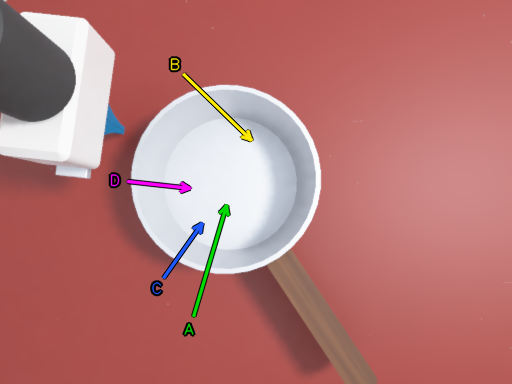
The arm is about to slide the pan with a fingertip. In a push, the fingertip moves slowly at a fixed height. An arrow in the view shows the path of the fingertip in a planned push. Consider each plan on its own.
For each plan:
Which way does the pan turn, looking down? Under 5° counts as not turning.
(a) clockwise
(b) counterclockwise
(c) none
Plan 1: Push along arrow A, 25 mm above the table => c
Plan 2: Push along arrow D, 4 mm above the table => c
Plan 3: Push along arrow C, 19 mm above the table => c
